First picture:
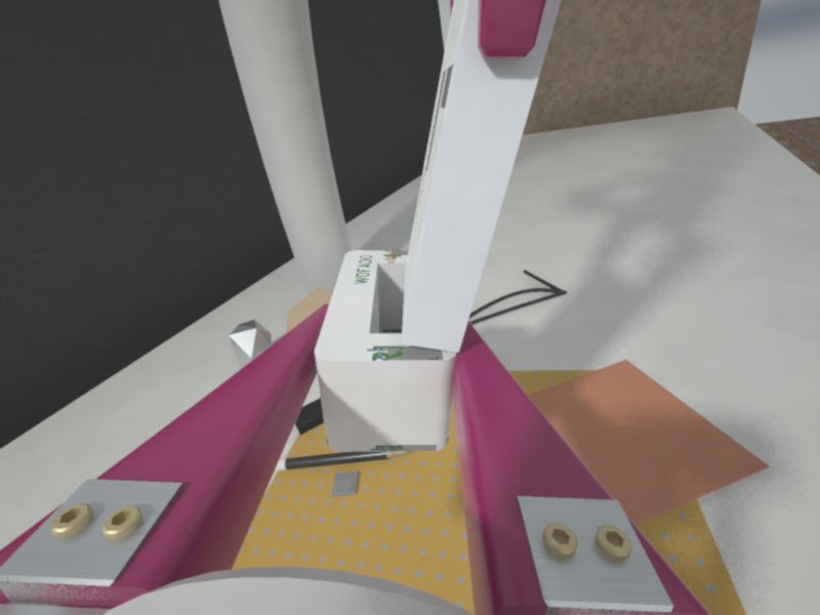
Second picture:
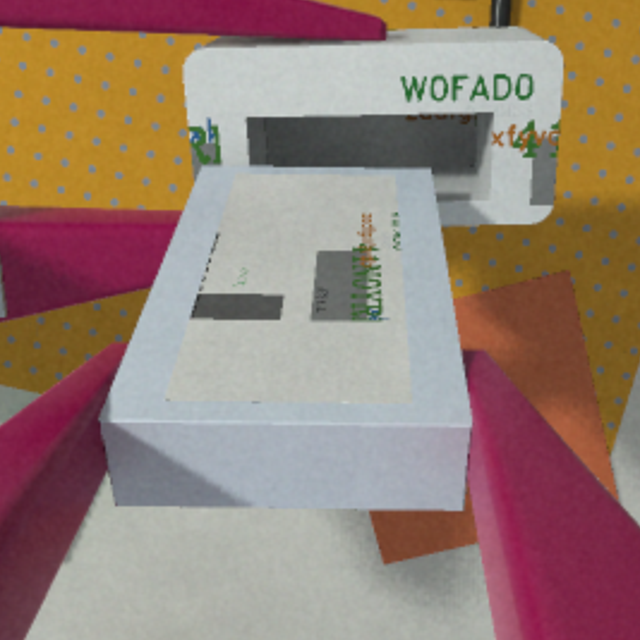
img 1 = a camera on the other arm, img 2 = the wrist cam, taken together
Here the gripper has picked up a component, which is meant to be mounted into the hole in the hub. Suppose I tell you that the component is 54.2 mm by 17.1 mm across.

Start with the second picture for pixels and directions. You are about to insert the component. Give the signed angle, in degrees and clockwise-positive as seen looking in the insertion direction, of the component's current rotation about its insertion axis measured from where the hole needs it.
+2°
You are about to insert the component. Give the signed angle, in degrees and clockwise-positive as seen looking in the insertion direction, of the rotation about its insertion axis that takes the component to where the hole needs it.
-2°
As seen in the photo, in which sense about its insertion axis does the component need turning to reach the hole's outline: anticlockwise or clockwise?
anticlockwise
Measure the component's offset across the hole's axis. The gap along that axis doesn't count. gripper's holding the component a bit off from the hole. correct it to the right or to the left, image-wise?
to the right
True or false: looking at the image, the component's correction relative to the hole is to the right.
True
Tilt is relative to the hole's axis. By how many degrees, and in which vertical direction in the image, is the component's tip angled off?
9° up
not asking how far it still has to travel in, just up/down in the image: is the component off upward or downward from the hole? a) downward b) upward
a
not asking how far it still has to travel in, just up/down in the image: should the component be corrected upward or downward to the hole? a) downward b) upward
b
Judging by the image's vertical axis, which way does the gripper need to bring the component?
Up
